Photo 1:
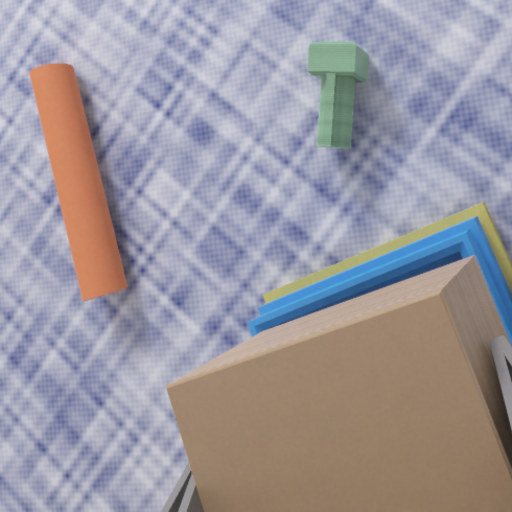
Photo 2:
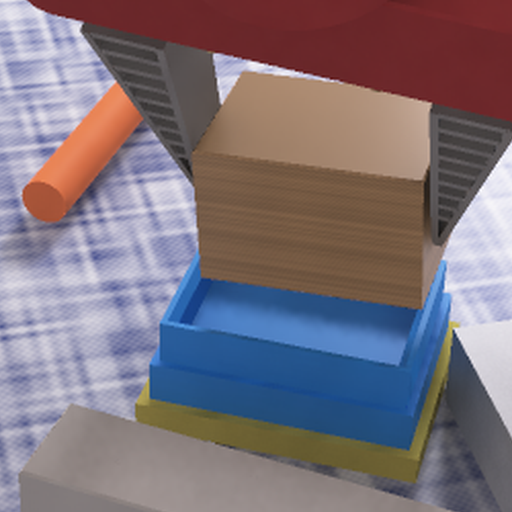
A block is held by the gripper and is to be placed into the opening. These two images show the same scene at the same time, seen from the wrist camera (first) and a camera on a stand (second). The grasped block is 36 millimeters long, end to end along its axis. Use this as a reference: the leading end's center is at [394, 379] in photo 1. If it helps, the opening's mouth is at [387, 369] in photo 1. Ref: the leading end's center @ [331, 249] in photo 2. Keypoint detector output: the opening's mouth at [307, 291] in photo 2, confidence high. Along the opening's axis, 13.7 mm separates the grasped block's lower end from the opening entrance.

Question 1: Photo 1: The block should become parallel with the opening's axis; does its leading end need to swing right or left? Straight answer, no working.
Left
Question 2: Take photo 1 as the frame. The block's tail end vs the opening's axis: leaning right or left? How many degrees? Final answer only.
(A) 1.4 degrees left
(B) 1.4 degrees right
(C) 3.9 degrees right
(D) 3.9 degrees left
D
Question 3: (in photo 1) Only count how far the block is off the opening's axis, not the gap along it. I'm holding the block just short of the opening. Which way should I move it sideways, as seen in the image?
Left.
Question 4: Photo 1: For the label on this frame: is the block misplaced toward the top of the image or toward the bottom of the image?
Top
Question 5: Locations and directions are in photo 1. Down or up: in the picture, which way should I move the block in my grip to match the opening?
down
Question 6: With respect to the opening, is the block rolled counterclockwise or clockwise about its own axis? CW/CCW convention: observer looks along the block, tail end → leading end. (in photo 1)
Clockwise
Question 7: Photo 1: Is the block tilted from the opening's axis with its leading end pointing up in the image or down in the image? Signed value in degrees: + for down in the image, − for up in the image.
-1.6
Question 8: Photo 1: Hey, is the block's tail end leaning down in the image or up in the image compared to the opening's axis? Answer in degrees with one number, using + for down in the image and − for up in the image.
1.6
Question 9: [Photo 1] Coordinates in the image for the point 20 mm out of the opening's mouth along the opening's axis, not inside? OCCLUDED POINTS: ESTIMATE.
[366, 400]
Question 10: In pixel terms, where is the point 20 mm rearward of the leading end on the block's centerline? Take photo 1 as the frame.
[364, 418]
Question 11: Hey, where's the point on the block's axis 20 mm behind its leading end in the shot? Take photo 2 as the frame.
[330, 179]
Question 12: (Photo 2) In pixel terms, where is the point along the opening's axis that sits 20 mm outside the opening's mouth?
[311, 225]
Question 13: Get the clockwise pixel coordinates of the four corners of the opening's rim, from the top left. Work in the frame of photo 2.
[223, 227], [431, 266], [398, 360], [178, 317]
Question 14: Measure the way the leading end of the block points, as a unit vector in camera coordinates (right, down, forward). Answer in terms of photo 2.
[0.00, 0.81, 0.59]
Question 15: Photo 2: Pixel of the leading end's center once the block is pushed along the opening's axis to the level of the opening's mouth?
[328, 293]
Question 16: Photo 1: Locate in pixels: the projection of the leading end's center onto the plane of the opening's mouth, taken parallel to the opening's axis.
[406, 360]
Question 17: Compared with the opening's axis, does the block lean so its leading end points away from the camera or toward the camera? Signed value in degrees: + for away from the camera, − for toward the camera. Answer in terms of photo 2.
-1.0
